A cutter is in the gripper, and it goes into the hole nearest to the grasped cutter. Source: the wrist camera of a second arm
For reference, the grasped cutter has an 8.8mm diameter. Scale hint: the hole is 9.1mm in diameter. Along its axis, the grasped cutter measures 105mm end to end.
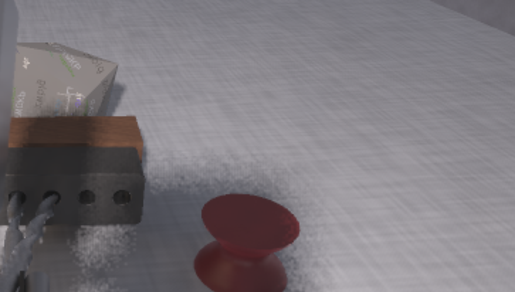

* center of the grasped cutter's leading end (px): (51, 200)
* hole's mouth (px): (51, 197)
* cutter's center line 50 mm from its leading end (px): (27, 245)
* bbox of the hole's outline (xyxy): [43, 190, 60, 205]
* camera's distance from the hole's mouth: 31.1 cm
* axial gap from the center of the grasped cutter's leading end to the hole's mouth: 2 mm
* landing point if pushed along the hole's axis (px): (51, 197)

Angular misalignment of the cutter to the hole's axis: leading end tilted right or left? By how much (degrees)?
right, 12.6 degrees

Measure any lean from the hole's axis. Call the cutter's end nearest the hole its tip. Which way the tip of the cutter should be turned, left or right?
It should be turned to the left.

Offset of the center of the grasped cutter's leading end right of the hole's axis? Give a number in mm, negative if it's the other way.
0

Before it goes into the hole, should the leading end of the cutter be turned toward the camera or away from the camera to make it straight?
toward
